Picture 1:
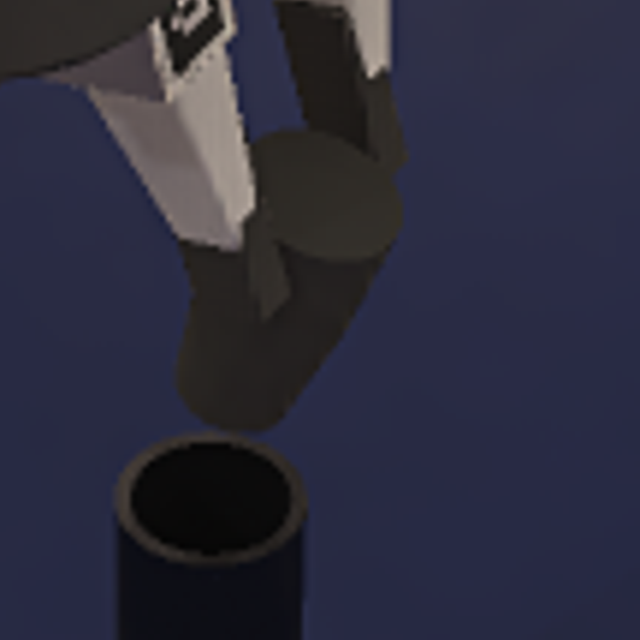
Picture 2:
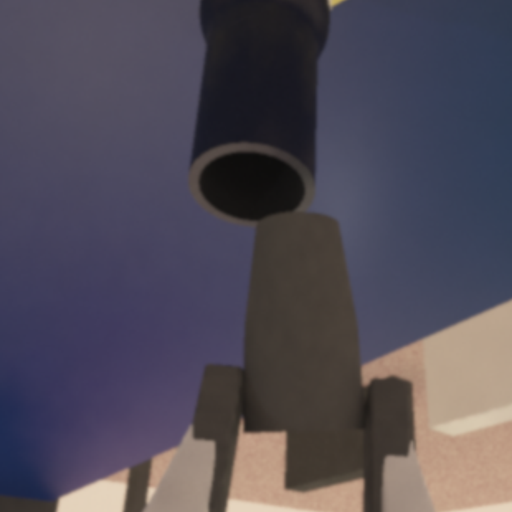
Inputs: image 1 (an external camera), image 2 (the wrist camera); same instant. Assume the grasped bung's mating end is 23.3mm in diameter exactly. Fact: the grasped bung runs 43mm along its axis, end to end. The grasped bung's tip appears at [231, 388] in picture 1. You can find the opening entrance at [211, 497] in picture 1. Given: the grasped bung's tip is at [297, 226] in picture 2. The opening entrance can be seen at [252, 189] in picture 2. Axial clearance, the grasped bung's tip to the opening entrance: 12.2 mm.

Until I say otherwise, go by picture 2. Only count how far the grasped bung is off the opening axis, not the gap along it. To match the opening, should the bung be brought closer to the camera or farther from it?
Farther
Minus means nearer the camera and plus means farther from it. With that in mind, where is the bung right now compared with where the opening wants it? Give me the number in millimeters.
-3.8 mm
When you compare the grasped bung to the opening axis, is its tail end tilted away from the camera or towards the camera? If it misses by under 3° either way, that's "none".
Away
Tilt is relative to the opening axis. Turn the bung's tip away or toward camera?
away
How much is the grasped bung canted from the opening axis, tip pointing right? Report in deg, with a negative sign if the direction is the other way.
-5
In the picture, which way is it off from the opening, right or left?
right
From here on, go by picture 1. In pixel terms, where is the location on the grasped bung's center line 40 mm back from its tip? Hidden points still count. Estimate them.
[314, 206]
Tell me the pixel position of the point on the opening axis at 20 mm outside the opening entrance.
[212, 397]
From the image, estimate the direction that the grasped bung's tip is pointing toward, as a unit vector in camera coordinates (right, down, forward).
[-0.36, 0.63, 0.69]
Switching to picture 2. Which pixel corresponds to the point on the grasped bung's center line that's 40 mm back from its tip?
[304, 418]
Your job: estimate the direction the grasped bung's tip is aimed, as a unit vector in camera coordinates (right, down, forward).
[-0.04, -0.99, 0.15]
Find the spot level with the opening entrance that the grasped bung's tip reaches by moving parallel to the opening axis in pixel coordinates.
[299, 181]
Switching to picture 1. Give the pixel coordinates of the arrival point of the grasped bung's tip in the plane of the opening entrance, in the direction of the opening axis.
[230, 448]
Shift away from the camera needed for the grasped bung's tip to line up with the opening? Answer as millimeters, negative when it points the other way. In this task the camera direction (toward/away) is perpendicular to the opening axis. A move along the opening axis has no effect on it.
-10.6
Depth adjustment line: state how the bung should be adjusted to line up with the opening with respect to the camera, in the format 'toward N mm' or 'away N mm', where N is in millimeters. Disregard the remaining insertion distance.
toward 10.6 mm
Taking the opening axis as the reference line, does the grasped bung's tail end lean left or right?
Right
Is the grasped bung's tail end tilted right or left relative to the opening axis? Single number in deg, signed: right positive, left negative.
16
